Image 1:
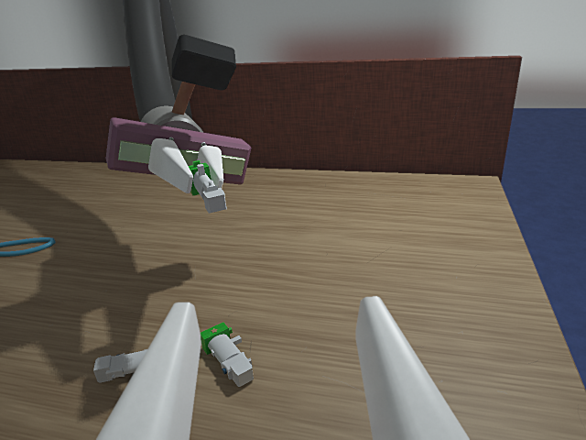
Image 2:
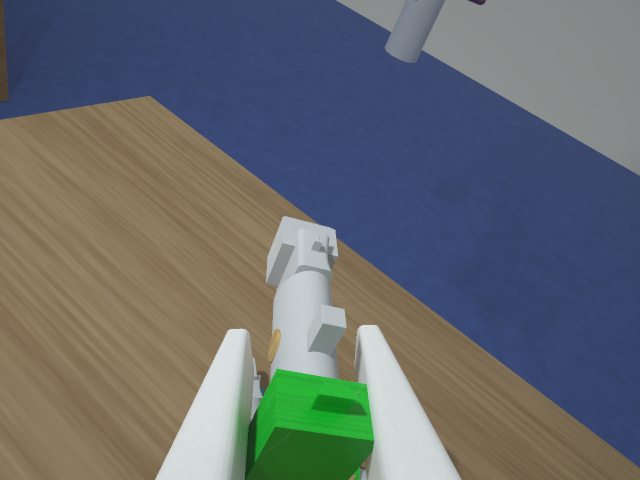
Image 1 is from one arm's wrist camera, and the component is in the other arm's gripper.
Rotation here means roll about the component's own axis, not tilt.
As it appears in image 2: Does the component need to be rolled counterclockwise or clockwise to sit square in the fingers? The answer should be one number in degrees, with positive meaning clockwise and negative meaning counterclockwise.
-19.4
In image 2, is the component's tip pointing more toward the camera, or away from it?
away
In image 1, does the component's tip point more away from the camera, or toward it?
toward
